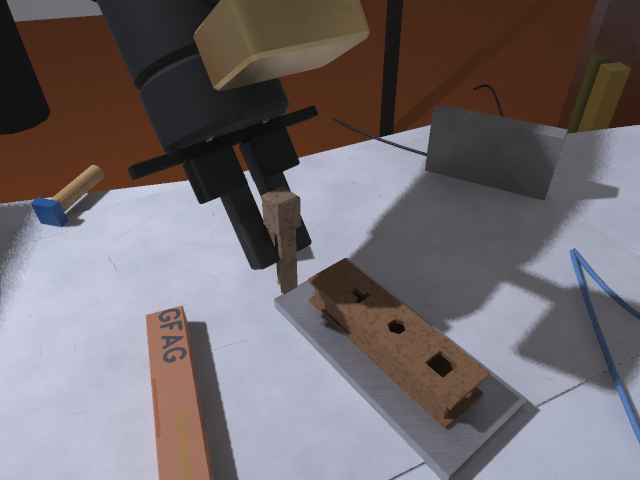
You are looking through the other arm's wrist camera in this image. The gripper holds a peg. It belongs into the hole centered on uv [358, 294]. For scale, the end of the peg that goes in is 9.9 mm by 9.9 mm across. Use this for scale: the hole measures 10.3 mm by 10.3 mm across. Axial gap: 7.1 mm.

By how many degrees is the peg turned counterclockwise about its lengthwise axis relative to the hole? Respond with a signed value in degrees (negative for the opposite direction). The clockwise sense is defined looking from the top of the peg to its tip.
+2.3

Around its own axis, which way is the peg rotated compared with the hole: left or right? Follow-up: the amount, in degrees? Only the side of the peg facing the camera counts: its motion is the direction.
right, 2.3°

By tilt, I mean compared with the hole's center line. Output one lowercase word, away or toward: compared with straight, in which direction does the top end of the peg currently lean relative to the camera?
away
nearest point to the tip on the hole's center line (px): (358, 286)
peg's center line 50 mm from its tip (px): (281, 216)
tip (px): (285, 286)
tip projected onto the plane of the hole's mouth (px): (286, 295)

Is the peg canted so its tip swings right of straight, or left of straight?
Left

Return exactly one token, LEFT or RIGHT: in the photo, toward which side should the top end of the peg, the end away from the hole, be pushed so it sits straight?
LEFT

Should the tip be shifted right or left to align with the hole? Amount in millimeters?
right, 42.4 mm

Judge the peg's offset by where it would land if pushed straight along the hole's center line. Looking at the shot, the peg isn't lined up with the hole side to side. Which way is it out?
Left

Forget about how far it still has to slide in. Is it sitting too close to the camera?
No

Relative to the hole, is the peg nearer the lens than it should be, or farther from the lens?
Farther
